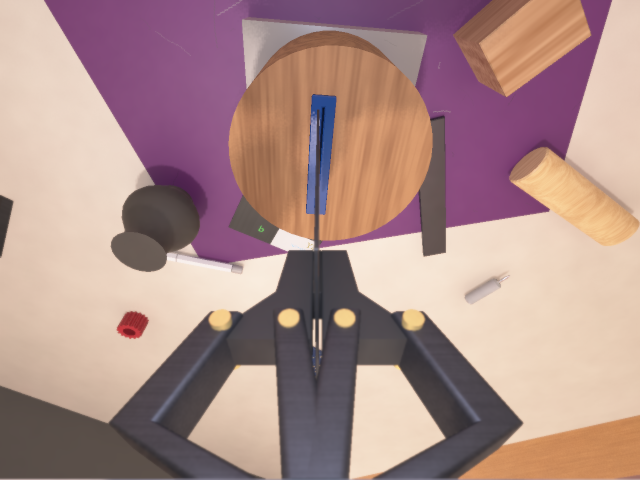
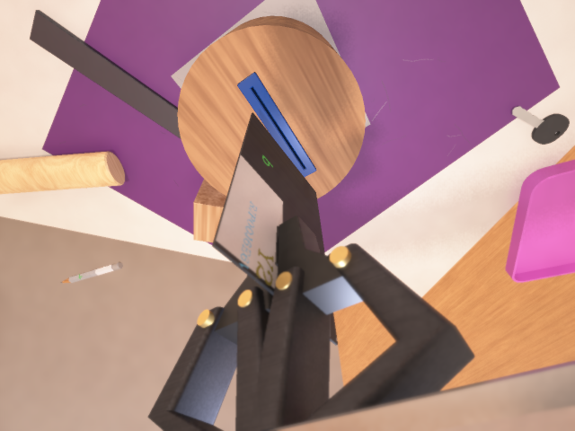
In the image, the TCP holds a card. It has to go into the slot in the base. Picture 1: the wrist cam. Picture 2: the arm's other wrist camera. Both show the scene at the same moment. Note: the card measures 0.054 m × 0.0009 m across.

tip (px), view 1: (318, 171)
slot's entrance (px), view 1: (319, 162)
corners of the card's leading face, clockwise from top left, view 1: (317, 113), (319, 113), (319, 218), (317, 218)
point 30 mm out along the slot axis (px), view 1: (319, 192)
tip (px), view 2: (286, 156)
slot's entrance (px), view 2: (280, 132)
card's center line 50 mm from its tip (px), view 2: (286, 219)
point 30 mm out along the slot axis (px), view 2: (279, 157)
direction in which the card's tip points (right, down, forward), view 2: [0.00, -0.62, 0.78]
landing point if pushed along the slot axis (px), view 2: (286, 139)
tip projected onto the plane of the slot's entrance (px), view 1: (318, 152)
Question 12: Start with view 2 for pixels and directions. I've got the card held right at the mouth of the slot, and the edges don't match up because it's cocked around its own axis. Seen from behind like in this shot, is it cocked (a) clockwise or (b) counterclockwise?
b
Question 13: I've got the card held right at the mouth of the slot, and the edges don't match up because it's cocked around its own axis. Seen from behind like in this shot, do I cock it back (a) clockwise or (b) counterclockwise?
a
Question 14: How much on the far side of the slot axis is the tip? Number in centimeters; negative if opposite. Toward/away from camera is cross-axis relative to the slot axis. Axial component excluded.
0.40
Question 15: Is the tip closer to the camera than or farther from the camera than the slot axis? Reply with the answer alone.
farther
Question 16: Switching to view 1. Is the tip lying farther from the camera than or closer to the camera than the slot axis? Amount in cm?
closer, 0.53 cm
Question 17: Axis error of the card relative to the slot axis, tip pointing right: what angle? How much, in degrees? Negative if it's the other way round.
0
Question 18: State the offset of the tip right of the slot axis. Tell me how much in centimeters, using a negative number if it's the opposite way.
-0.04
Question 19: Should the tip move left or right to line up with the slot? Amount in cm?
right, 0.04 cm
